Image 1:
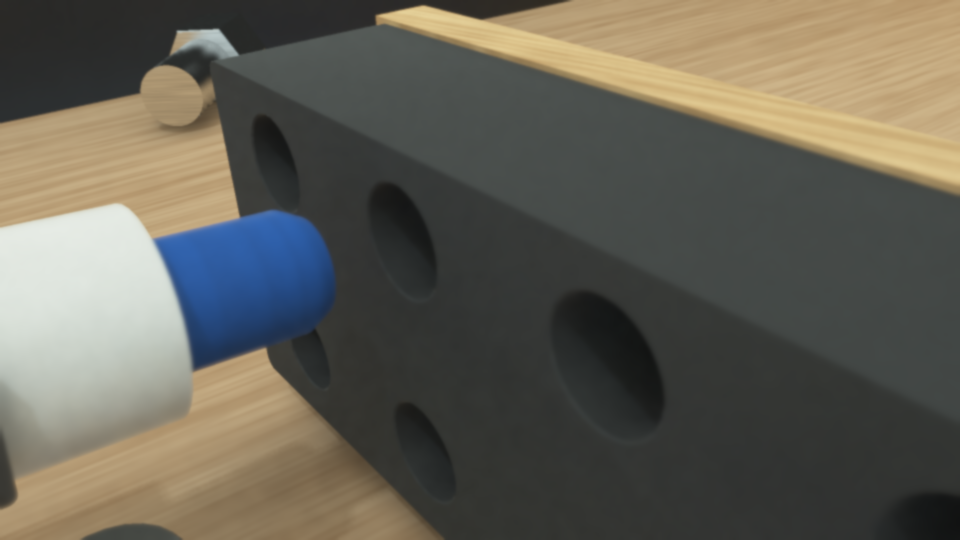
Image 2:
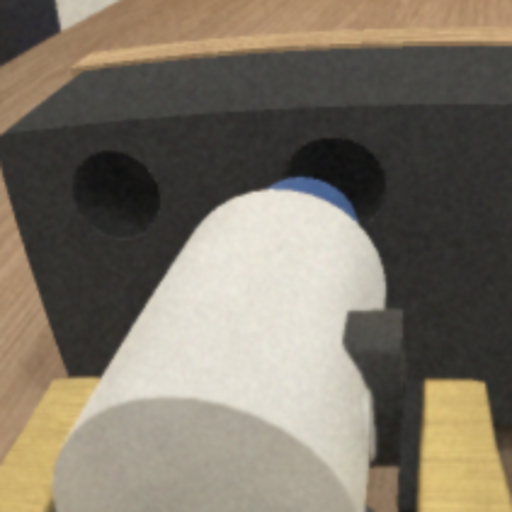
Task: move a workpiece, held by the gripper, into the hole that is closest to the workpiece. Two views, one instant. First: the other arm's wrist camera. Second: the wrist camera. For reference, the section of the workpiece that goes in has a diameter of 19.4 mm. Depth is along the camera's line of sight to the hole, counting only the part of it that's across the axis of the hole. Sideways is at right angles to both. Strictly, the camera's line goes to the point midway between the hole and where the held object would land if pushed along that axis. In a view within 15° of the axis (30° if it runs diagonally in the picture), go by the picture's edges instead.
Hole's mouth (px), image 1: (400, 242)
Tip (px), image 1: (309, 266)
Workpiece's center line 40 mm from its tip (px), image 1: (32, 346)
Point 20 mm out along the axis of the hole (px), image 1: (287, 284)
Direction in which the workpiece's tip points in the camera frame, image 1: [0.77, -0.26, 0.58]
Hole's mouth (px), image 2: (334, 186)
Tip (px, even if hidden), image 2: (306, 222)
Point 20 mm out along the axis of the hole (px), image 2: (317, 236)
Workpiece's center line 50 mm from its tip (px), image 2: (249, 381)
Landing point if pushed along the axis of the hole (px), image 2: (319, 186)
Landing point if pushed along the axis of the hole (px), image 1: (391, 236)

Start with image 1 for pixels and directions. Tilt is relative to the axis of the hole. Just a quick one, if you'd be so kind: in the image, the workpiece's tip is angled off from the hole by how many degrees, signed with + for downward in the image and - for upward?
+4°

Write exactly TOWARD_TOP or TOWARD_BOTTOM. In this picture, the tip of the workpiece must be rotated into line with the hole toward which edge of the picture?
TOWARD_TOP

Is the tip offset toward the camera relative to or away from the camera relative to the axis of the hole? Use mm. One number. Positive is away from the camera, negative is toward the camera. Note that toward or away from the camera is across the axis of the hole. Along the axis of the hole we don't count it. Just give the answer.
2.4

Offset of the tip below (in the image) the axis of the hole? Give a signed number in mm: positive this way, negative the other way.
-1.4

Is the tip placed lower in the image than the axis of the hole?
No

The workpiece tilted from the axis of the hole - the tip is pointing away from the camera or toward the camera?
Away

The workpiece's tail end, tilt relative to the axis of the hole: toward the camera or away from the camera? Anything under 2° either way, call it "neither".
Toward

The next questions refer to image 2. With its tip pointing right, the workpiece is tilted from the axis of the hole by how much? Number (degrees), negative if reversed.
0
